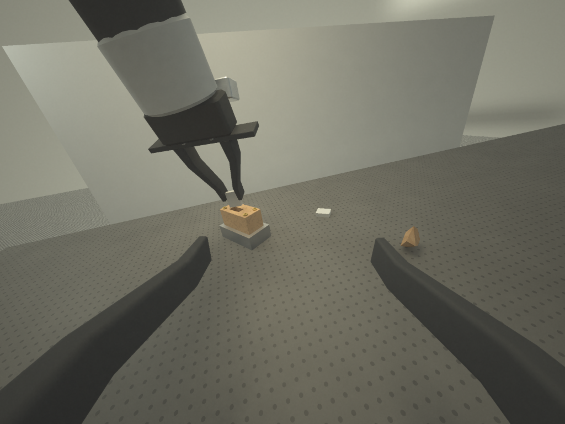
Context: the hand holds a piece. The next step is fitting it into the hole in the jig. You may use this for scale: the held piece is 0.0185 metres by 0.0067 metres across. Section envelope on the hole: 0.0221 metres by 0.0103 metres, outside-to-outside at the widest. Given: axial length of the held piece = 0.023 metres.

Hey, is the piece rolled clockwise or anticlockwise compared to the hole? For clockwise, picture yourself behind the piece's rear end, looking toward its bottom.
anticlockwise
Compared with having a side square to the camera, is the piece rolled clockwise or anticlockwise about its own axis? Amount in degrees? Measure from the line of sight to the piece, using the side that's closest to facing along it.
Can't tell exactly from this view: somewhere between 50 deg clockwise and 13 deg clockwise. I'd look again from closer, or from another side.
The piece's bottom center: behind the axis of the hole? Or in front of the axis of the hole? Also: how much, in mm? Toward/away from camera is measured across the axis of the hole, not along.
Hard to tell from this view: probably between 4 mm in front and 12 mm behind. I'd look again from closer, or from another side.
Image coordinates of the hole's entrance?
(236, 209)
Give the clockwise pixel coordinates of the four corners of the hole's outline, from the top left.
(229, 209), (234, 206), (243, 209), (238, 212)
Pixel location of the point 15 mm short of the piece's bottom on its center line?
(233, 196)
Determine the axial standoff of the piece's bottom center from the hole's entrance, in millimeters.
4
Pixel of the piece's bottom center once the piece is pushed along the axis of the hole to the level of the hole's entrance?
(237, 208)
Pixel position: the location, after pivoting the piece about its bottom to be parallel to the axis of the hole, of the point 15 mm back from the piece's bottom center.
(234, 196)
